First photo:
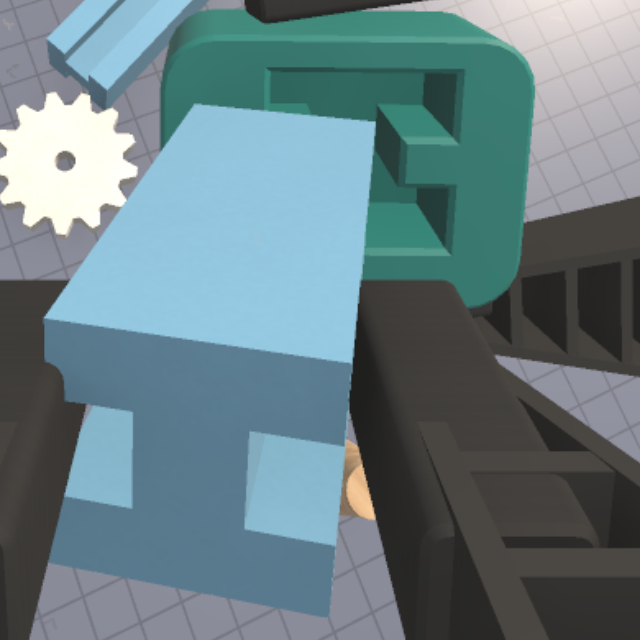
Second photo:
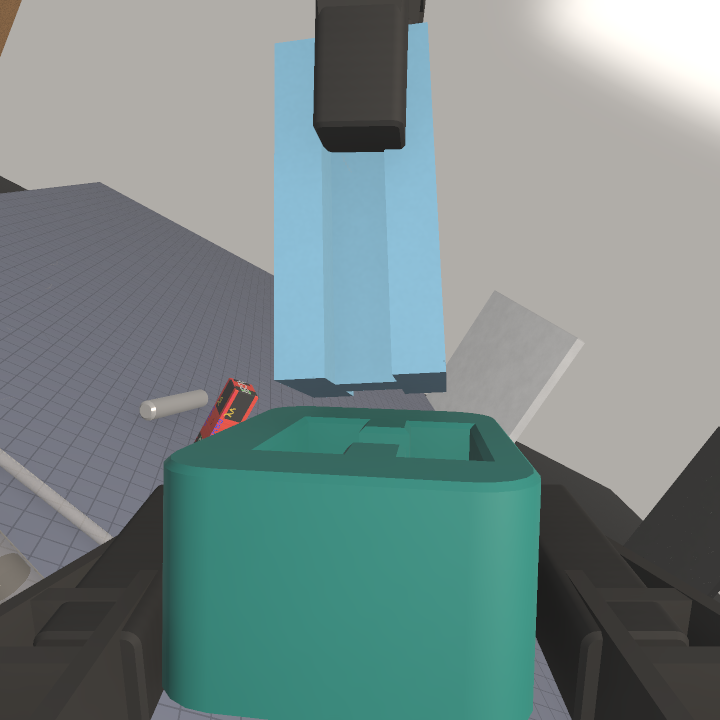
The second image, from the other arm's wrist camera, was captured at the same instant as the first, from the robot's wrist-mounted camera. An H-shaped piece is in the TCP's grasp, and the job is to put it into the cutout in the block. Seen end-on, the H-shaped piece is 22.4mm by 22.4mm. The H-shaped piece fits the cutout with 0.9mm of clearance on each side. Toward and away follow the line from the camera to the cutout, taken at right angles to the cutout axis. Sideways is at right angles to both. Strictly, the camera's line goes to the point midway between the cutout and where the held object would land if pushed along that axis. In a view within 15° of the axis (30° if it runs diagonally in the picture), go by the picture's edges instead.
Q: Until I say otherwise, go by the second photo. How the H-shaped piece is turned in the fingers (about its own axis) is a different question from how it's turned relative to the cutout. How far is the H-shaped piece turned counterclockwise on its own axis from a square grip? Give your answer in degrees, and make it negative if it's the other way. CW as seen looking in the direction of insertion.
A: -2
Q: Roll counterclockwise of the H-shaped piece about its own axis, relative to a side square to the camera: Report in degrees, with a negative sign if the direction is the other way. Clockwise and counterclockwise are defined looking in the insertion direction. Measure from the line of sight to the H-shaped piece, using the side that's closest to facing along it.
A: -8
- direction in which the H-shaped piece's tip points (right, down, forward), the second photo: [0.03, 0.98, -0.17]
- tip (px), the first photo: (278, 196)
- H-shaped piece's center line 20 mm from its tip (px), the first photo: (253, 274)
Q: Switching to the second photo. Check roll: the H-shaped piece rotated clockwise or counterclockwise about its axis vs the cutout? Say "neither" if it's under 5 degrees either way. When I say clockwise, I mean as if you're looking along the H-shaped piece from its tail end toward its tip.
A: neither
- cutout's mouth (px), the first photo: (360, 163)
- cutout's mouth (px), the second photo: (380, 434)
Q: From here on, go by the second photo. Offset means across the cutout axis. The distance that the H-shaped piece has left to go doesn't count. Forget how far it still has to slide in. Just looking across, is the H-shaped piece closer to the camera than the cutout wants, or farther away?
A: farther away
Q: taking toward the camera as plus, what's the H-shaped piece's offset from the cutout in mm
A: -11.3 mm
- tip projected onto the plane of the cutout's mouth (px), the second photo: (369, 420)
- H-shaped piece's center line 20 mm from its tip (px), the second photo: (366, 257)
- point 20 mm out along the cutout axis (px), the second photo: (384, 277)
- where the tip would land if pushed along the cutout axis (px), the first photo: (275, 182)
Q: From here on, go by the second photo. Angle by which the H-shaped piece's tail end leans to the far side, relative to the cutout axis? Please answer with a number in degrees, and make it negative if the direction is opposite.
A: 12
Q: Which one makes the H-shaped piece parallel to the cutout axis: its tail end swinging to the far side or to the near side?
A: near side
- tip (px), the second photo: (369, 386)
